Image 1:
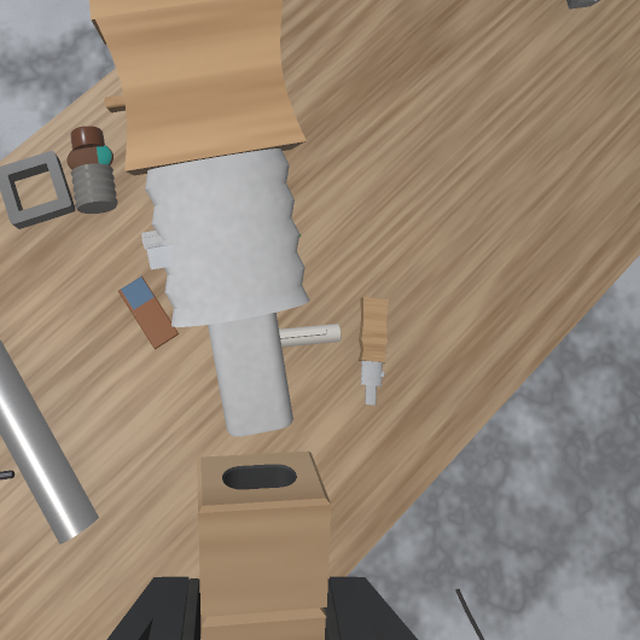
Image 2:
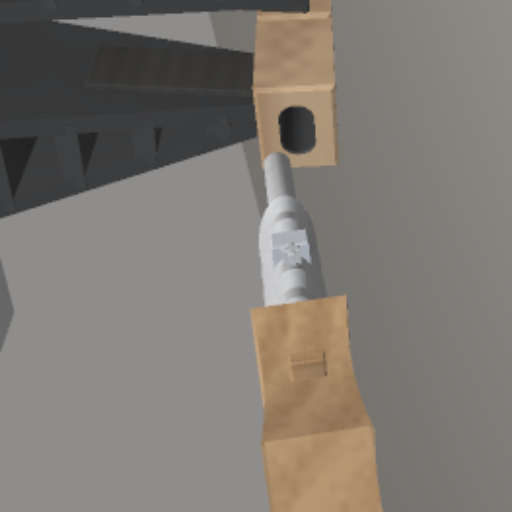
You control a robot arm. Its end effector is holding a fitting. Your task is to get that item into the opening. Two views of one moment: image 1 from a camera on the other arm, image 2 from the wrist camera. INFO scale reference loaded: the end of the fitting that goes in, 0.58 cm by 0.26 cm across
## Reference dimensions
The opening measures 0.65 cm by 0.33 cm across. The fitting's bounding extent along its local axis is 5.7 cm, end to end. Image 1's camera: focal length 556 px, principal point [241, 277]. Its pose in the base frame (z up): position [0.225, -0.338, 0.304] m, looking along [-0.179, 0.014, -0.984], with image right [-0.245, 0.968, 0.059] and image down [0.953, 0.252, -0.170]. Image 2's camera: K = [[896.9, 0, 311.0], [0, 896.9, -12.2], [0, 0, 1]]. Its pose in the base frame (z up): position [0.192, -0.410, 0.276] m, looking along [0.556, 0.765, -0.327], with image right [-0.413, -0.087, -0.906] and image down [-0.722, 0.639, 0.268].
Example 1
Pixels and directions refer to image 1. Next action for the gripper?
Swing the fitting's back end 10° right and 6° closer to the camera, pivoting on its leading end. Shift the fitting 2 mm farther from the camera. Then push it straight in.
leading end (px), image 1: [260, 426]
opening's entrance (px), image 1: [259, 476]
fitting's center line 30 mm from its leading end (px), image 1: [199, 68]
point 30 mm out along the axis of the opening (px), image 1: [261, 141]
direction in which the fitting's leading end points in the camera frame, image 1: [0.17, 0.98, 0.15]
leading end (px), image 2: [278, 175]
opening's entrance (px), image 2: [297, 130]
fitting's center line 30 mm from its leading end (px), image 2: [317, 456]
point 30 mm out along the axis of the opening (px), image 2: [296, 414]
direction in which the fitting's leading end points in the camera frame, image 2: [-0.12, -0.44, 0.89]
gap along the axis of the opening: 6 mm
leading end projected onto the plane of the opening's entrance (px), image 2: [279, 130]
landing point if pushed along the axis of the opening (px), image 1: [260, 488]
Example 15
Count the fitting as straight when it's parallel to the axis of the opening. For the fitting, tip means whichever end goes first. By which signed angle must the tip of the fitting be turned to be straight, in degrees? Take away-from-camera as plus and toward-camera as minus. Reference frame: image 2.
-9°
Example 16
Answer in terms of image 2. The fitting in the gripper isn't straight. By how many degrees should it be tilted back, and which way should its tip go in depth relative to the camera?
9°, tip toward the camera
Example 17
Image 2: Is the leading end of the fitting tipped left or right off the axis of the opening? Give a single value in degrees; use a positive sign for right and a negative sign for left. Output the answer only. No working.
-6
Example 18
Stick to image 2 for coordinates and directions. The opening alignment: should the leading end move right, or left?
right
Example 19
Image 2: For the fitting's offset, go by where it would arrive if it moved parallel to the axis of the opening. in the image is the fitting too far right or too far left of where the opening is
too far left
